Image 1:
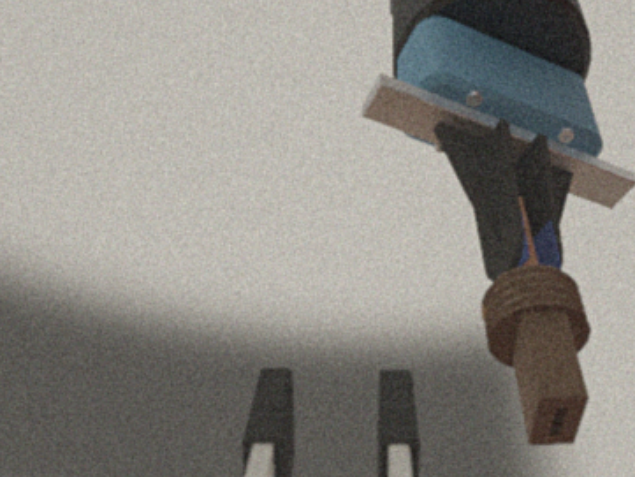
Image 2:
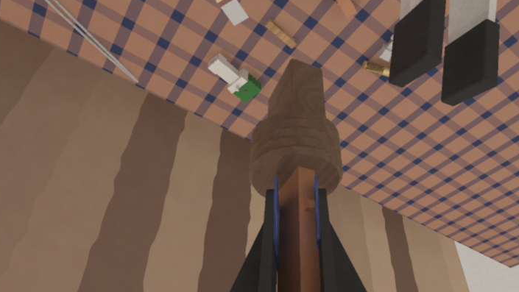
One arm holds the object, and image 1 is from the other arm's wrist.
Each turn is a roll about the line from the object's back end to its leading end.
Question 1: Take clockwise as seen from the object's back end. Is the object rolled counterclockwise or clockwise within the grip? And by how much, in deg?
25° clockwise
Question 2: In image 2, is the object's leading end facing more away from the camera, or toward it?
away
